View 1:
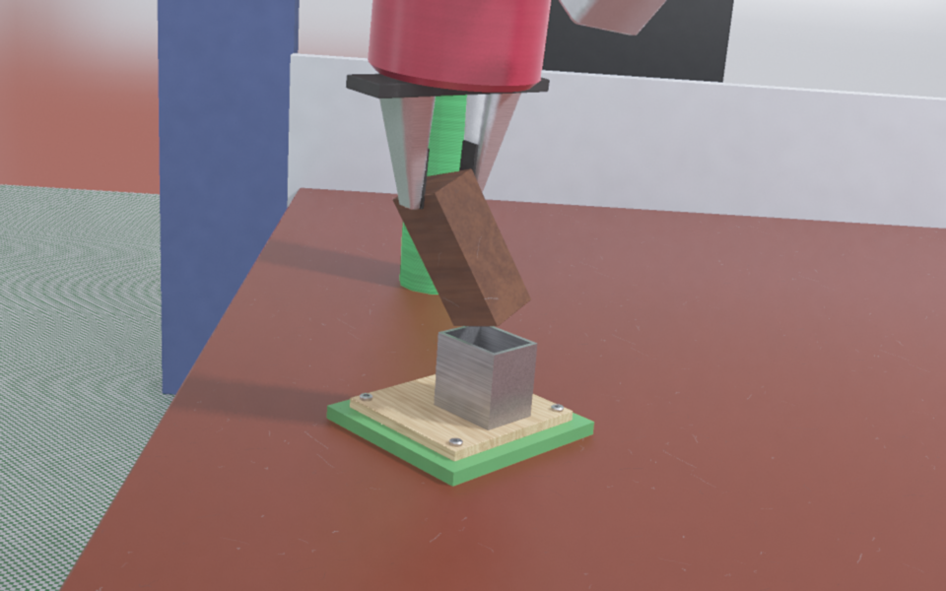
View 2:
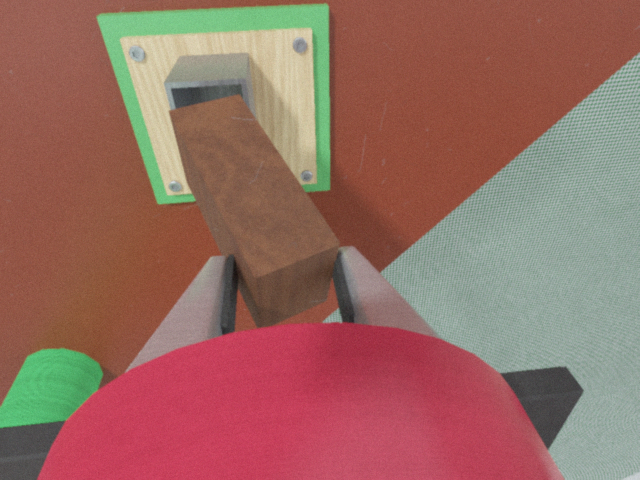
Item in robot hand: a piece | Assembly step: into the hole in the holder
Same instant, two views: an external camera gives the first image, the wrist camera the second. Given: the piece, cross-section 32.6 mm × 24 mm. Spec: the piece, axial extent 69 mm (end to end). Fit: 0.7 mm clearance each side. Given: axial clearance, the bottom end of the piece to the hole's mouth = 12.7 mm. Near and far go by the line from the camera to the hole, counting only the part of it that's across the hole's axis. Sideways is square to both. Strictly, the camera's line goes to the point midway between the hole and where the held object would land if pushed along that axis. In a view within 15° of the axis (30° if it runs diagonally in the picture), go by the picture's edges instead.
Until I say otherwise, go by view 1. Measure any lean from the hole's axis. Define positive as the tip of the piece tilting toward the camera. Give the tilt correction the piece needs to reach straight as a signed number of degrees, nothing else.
4
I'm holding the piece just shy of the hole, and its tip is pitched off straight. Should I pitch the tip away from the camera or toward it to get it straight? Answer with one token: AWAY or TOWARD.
TOWARD
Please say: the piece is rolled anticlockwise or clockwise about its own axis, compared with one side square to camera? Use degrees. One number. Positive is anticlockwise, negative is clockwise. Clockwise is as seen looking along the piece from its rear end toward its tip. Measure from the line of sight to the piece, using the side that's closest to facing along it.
+35
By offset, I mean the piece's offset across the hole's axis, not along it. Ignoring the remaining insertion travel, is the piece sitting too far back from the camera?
No.
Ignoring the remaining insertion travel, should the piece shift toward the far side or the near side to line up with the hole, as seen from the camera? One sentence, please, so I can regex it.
It should shift toward the far side.
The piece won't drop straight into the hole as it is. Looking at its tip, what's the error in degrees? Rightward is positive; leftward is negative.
+28°
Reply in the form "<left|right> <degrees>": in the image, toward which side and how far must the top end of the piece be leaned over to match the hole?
right 28
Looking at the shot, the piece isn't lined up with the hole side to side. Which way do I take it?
Left
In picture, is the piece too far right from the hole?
Yes
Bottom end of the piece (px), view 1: (492, 313)
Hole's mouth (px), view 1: (487, 337)
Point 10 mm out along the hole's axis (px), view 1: (489, 317)
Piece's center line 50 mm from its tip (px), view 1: (448, 220)
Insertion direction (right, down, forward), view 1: [-0.07, 0.95, 0.29]
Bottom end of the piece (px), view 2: (211, 140)
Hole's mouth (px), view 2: (214, 130)
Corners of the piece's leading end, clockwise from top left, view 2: (167, 109), (238, 93), (244, 164), (186, 181)
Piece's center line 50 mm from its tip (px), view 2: (269, 242)
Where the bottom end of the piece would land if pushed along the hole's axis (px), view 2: (214, 126)
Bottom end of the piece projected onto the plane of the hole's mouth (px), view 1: (490, 338)
